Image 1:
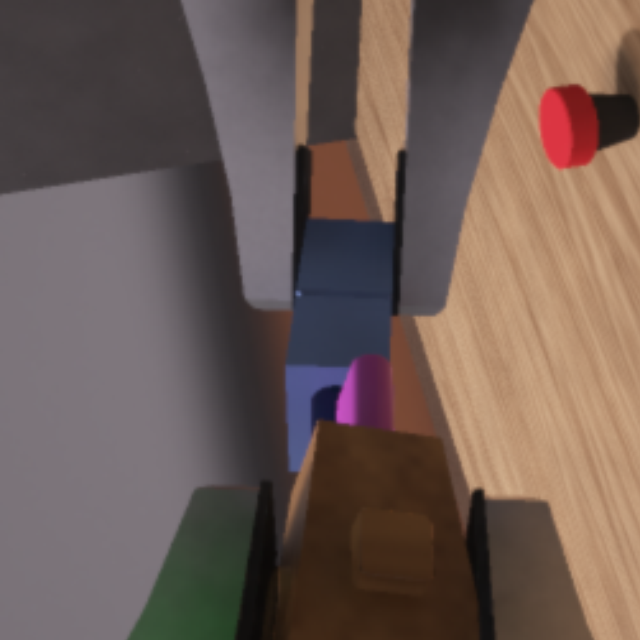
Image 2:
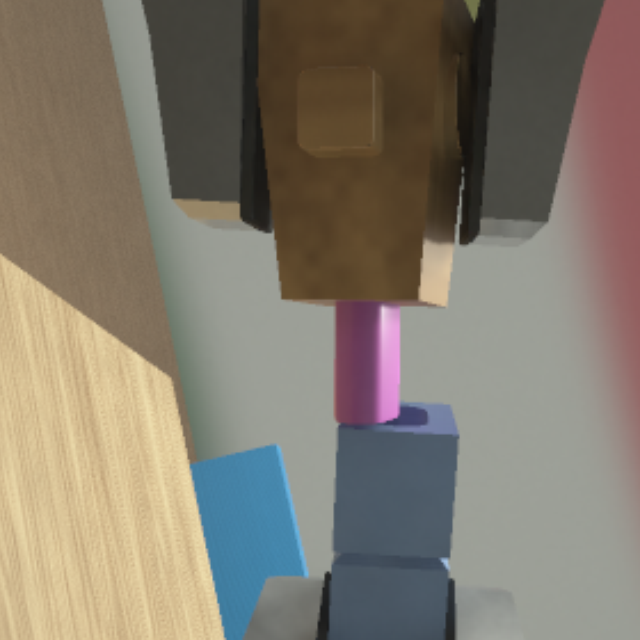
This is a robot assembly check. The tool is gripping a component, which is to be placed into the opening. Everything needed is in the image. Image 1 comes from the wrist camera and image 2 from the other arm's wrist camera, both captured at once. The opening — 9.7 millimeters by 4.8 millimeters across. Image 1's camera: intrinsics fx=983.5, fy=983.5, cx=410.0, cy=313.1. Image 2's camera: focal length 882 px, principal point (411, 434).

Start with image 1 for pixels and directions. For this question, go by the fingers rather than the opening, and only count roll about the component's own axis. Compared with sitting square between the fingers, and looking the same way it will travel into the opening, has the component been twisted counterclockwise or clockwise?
clockwise
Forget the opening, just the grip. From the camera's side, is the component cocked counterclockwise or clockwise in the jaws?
clockwise
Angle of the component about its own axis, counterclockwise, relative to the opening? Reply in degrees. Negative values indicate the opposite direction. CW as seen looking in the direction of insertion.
-13
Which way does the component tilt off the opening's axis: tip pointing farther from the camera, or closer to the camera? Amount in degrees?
6° closer
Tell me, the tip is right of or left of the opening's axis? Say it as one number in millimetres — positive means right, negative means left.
2.2
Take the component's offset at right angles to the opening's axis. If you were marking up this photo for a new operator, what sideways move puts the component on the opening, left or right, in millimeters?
Left, 2.2 mm
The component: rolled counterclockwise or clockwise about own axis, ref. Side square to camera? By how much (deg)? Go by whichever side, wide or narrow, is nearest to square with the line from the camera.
15° clockwise
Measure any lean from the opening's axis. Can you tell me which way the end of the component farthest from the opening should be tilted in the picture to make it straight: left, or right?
Left
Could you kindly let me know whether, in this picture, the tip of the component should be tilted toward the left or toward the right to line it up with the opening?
The tip should be tilted toward the right.
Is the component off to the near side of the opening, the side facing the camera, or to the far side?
near
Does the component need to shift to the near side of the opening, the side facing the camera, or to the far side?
far
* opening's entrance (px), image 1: (337, 423)
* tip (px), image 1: (364, 384)
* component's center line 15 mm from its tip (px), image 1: (364, 531)
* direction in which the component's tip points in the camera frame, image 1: [-0.04, -0.71, 0.70]
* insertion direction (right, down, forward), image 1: [0.00, -0.64, 0.77]
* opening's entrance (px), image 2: (399, 415)
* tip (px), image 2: (367, 419)
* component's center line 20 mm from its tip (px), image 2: (370, 153)
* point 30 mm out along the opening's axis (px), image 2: (421, 31)
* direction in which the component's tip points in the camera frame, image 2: [-0.02, 0.99, 0.10]
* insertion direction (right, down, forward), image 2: [-0.06, 0.98, 0.20]
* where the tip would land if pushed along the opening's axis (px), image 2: (367, 426)
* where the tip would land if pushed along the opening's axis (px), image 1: (364, 380)
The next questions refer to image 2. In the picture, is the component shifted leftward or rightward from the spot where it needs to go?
It's shifted leftward.
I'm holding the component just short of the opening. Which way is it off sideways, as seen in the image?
Left.
